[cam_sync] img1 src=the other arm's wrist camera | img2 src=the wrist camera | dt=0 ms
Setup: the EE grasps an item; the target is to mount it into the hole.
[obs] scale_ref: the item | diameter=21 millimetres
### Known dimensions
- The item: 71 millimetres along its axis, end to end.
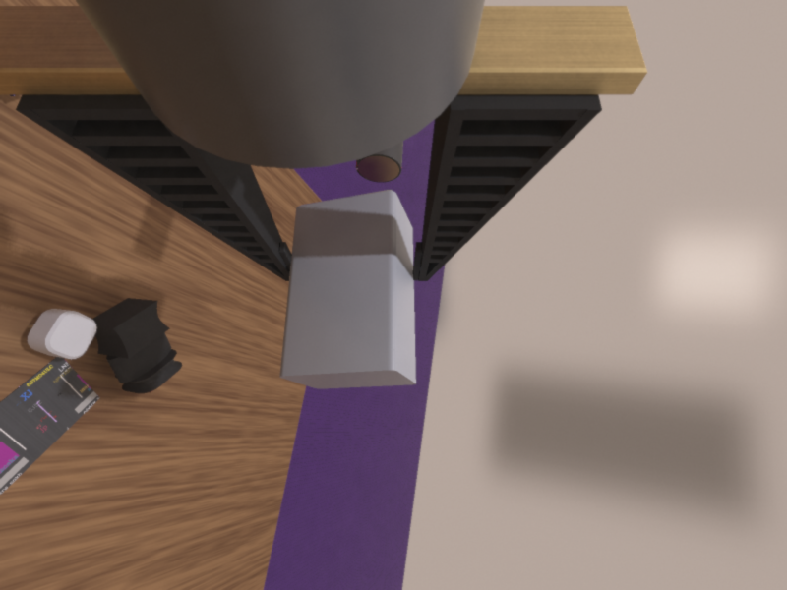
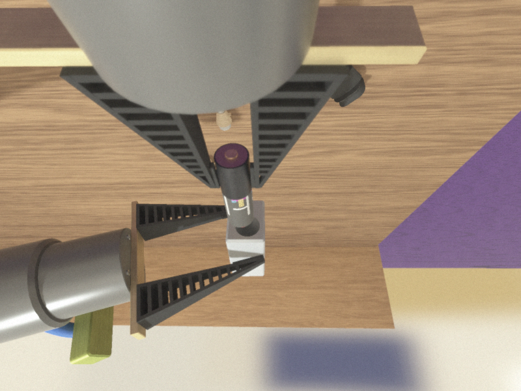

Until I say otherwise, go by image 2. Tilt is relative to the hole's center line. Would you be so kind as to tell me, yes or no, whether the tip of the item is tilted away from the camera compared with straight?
Yes
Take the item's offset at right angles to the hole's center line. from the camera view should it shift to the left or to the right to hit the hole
to the right
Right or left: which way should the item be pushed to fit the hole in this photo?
It should be pushed to the right.
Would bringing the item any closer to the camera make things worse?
Yes
